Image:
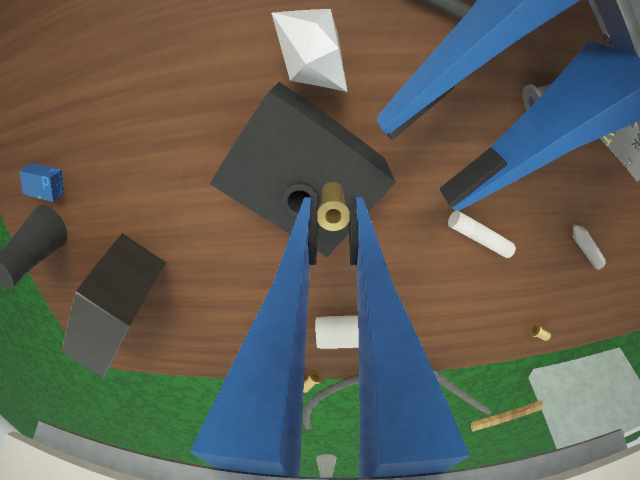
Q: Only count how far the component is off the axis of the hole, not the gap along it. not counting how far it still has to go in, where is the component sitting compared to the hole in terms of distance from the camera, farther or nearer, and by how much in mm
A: nearer, 8 mm
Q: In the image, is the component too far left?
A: No
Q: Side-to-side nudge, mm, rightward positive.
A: -12 mm
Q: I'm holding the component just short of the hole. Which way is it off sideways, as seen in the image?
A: Right.
